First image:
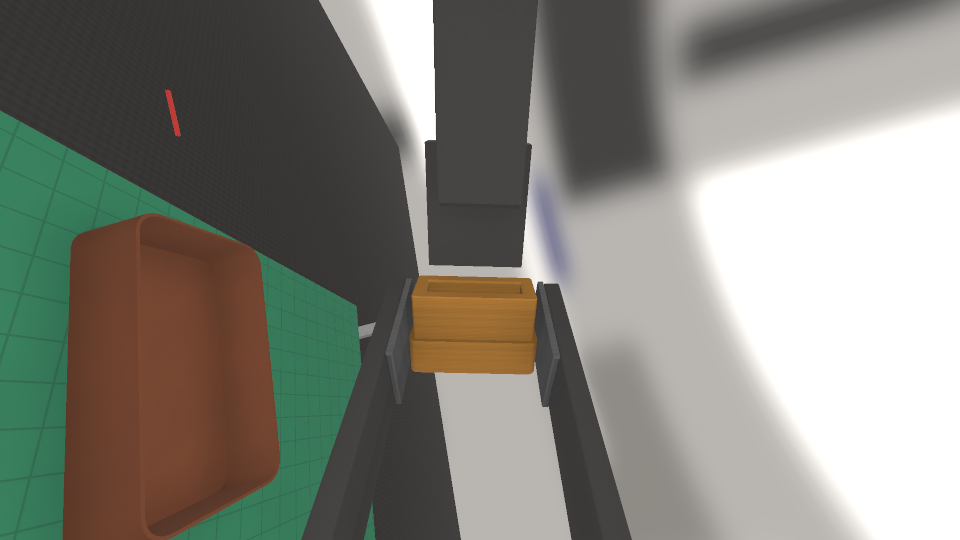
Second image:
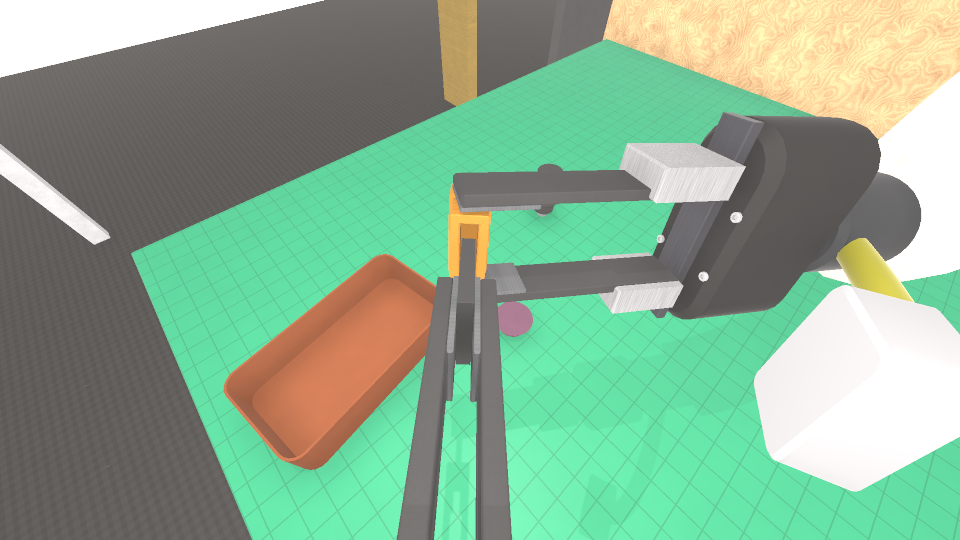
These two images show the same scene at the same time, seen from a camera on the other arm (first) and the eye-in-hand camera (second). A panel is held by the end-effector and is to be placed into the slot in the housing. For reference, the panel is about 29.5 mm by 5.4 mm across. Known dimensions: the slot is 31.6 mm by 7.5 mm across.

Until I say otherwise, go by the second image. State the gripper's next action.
It's lined up and straight, so push it straight in.

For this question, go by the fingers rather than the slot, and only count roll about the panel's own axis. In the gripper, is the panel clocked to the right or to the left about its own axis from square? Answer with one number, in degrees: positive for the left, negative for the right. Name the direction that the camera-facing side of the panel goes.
0
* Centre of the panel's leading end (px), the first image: [475, 263]
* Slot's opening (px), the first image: [474, 286]
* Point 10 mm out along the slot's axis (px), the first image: [475, 259]
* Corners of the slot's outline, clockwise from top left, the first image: [429, 280], [520, 282], [523, 292], [426, 290]
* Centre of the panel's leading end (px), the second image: [467, 268]
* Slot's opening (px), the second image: [467, 257]
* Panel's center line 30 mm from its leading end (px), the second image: [465, 320]
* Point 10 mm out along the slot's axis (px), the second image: [467, 270]
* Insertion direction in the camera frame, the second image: [0.00, -0.60, 0.80]
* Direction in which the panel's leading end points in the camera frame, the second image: [0.00, -0.60, 0.80]
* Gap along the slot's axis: 9 mm
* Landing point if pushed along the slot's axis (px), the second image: [467, 257]
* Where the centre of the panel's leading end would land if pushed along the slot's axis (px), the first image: [474, 286]
